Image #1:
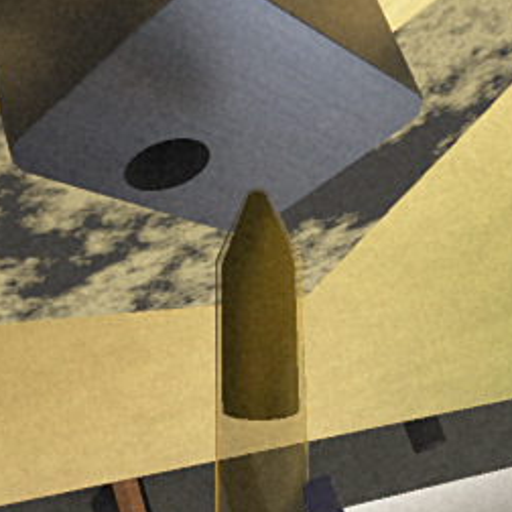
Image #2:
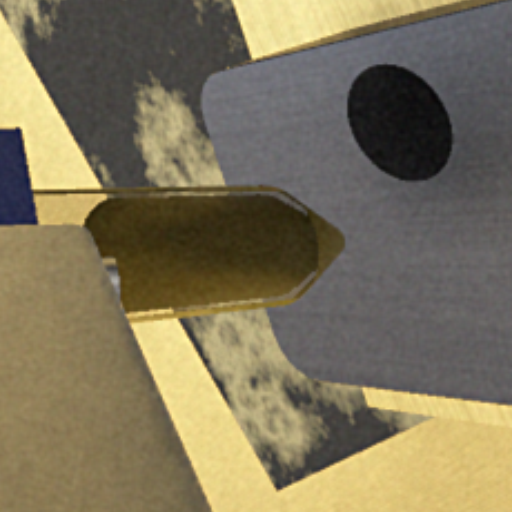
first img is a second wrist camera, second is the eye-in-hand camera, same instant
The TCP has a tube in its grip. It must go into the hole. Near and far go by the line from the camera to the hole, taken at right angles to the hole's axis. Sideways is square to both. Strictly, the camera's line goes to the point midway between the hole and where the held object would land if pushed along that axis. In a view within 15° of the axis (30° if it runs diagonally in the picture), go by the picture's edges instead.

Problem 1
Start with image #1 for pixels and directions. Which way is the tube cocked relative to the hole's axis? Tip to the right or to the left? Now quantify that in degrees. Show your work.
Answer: Tip at [257, 192]
50 mm back along its center line: [260, 393]
If it were straight, that would be at [326, 380]
The difference has a component of 66.1 px to the left
At about 4.51 px/mm, that's 66.1 / 4.51 = 14.7 mm
Its tail end leans asin(14.7 / 50) = 17° that way, so its tip points to the right
So: right, 17°

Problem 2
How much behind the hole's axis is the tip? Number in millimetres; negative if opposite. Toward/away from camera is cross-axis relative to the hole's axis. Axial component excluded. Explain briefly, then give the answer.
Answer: Image #1: tip at [257, 192], hole at [167, 165]
Image #2: tip at [333, 240], hole at [397, 122]
Let g be the gap along the axis, d the offset away from image #1's camera, and s the offset to the right in image #1
s ≈ 18.6 mm
In image #1 it looks 12.7 mm out along the axis: 0.85 g + 0.52 d - 0.02 s = 12.7
In image #2 it looks 15.1 mm across the axis (down is positive): -0.67 d + 0.75 s = 15.1
Solving: g = 16.4 mm, d = -1.7 mm
So: -1.7

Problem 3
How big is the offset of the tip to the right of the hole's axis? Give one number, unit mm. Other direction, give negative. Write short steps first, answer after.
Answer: Tip at [257, 192], hole at [167, 165]
Gap along the axis ≈ 16.6 mm
Pushed straight in, it lands at [236, 136]
Its miss has a component of 74.9 px to the right
Scale that way ≈ 4.04 px/mm
Offset = 74.9 / 4.04 = 18.5 mm
So: +18.5

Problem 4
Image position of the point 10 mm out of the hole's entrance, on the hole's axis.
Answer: [178, 199]

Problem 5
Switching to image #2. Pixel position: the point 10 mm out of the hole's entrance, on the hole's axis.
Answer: [361, 136]

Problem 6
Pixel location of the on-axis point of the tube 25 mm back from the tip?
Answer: [242, 246]

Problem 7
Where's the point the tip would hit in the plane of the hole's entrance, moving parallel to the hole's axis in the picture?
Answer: [392, 213]
